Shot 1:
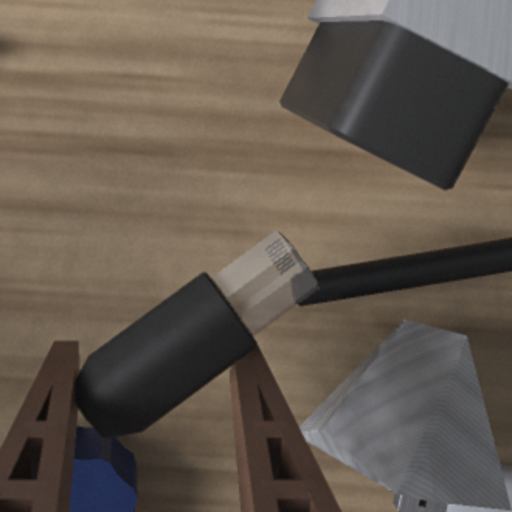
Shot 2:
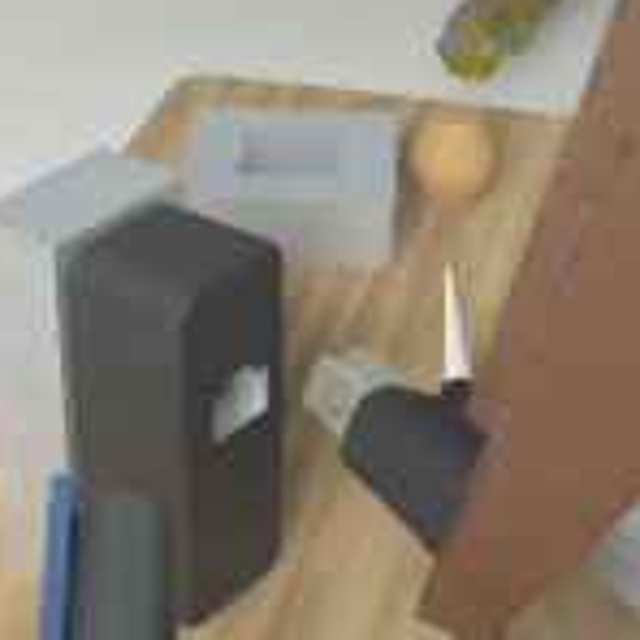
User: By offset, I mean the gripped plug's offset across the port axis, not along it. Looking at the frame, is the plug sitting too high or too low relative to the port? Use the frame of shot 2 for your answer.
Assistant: Too high
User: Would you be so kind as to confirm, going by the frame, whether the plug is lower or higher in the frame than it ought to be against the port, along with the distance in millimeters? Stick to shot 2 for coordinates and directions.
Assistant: Higher, 8.3 mm
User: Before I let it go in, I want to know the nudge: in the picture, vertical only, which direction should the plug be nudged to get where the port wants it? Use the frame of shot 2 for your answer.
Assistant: Down
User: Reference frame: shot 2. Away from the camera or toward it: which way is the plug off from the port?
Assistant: toward
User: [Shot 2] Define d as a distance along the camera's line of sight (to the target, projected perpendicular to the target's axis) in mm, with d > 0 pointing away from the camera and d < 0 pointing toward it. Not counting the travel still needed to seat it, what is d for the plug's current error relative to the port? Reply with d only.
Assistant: -14.6
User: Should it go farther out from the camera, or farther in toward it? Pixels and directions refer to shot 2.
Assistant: Farther out from the camera, 14.6 mm.
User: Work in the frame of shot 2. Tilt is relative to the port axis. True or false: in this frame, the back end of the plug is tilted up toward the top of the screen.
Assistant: False
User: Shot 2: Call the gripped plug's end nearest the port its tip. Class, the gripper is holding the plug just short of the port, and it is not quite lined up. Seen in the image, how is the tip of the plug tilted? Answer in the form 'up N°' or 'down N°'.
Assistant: up 12.6°
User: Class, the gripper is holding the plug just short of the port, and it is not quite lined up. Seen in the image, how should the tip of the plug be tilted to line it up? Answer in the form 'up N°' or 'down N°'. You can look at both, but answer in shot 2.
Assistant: down 12.6°
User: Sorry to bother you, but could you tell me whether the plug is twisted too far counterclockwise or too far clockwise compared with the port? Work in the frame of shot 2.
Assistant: Clockwise
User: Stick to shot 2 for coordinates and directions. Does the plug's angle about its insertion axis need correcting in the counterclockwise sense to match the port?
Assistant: Yes.
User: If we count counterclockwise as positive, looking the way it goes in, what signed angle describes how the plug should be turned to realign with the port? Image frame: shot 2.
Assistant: 27.7°
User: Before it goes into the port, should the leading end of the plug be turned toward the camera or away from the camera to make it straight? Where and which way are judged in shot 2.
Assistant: toward
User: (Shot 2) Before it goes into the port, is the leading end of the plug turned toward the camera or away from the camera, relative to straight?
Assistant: away
